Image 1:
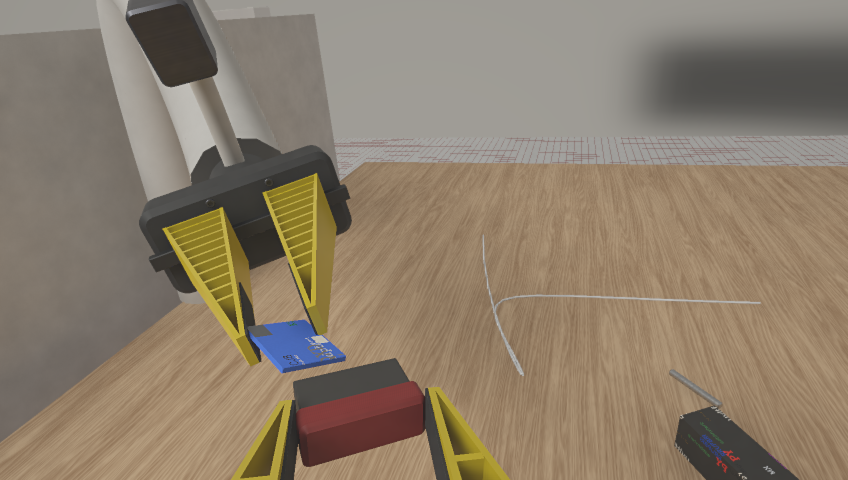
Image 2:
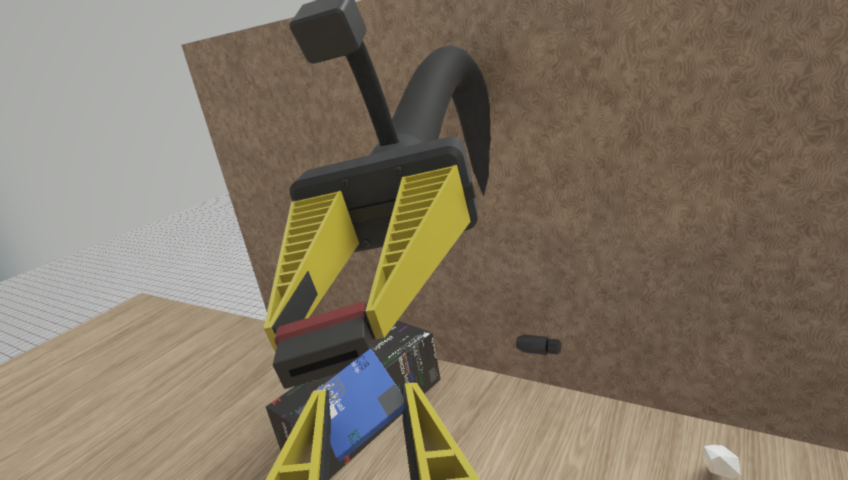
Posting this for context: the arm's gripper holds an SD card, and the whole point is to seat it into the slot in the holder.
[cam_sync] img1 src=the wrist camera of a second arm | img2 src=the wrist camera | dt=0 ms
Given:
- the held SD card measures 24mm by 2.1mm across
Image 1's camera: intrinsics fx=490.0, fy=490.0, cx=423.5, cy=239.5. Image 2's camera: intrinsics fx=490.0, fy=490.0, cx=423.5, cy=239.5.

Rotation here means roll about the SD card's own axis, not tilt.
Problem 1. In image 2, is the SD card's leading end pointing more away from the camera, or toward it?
away
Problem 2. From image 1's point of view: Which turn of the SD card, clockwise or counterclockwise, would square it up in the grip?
counterclockwise
